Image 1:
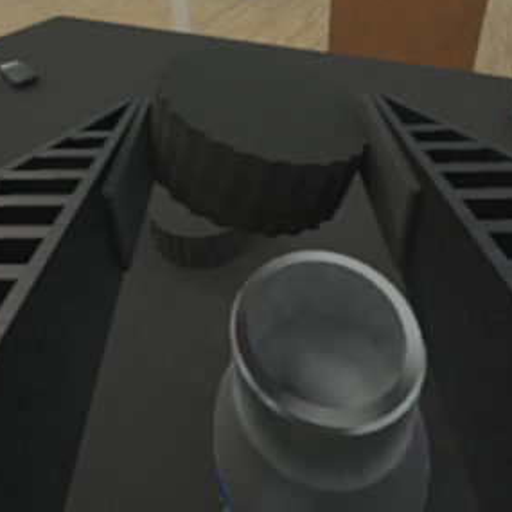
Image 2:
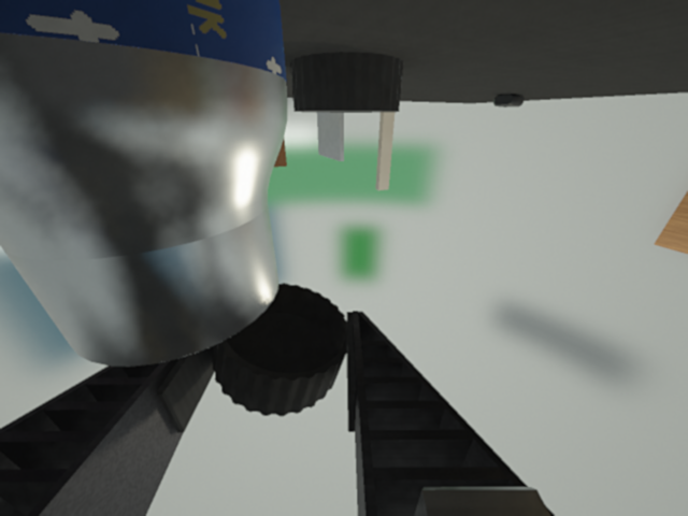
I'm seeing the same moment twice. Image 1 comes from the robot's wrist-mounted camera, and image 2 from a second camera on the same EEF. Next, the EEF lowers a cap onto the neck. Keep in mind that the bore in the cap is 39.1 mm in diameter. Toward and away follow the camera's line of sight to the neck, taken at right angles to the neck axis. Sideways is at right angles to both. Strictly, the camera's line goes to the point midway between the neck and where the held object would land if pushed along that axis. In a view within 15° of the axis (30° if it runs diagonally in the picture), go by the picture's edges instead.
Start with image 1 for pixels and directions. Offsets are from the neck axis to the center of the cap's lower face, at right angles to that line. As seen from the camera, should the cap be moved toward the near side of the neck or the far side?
near
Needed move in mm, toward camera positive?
18.5 mm
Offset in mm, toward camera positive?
-18.5 mm
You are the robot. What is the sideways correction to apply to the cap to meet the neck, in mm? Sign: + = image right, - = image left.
+16.5 mm
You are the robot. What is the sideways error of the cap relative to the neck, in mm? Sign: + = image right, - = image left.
-16.5 mm
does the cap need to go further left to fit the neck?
no
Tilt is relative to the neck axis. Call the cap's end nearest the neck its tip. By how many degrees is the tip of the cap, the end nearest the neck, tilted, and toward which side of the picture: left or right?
16° to the left
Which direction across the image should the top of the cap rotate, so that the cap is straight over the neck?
Left
